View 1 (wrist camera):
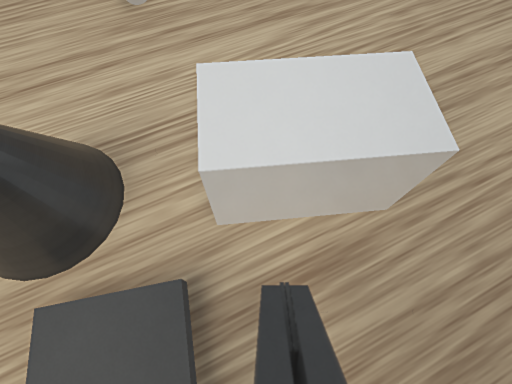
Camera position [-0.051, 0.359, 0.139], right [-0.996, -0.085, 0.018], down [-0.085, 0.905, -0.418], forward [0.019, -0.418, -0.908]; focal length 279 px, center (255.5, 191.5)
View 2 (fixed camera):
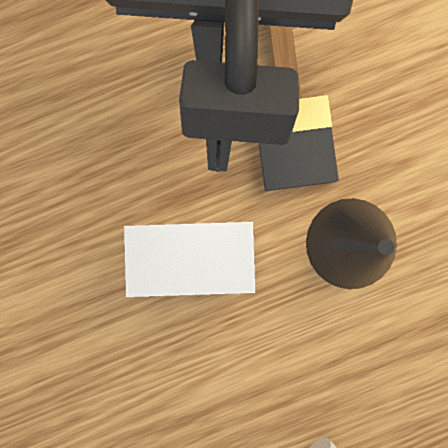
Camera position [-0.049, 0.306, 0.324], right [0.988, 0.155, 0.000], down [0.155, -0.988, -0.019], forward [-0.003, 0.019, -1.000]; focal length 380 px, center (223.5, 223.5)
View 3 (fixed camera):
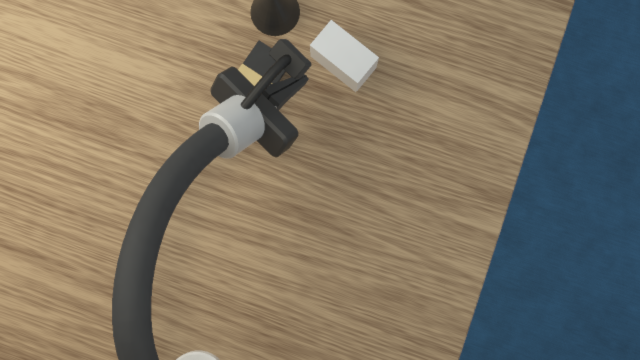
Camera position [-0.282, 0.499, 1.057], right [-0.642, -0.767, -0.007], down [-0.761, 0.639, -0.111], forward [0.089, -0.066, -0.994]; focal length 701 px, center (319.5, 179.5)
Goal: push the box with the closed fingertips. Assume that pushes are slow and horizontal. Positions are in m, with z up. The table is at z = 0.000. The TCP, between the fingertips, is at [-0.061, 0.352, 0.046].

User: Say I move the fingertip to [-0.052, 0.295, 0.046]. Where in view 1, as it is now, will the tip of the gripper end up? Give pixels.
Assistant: [267, 144]

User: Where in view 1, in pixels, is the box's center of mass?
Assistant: [304, 146]

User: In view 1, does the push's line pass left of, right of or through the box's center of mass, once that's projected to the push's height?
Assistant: Left of it

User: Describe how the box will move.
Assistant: It slides, and turns clockwise by about 20° (seen from above).
